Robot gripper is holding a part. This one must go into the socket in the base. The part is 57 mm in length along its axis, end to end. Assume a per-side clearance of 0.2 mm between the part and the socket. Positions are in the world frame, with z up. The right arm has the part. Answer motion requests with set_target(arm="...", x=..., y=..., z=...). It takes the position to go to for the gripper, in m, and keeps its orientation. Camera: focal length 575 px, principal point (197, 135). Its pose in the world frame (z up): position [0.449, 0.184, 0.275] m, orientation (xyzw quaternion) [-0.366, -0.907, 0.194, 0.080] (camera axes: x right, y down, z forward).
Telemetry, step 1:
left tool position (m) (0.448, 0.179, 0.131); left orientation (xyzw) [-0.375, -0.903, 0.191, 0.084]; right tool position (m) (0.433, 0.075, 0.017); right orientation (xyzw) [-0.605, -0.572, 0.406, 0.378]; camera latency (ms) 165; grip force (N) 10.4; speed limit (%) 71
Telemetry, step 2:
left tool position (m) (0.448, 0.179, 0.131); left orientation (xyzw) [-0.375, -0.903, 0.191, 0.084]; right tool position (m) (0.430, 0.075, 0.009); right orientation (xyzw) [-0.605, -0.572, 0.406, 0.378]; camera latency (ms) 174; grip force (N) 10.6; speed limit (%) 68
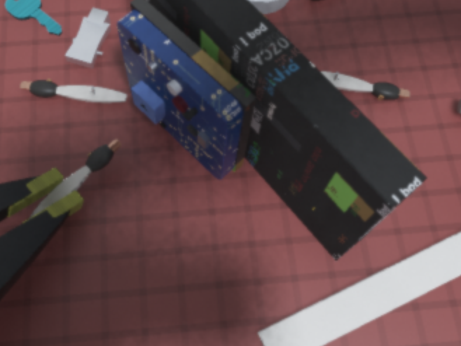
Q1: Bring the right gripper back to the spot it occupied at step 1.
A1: set_target(arm="right", x=0.433, y=0.075, z=0.017)
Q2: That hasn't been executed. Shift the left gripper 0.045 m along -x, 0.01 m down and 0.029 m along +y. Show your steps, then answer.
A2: Now at (0.448, 0.179, 0.131)
Move by (-0.045, 0.029, -0.010)
x: 0.448 - 0.045 = 0.403
y: 0.179 + 0.029 = 0.208
z: 0.131 - 0.010 = 0.121
Answer: set_target(arm="left", x=0.403, y=0.208, z=0.121)
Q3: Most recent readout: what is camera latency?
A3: 174 ms
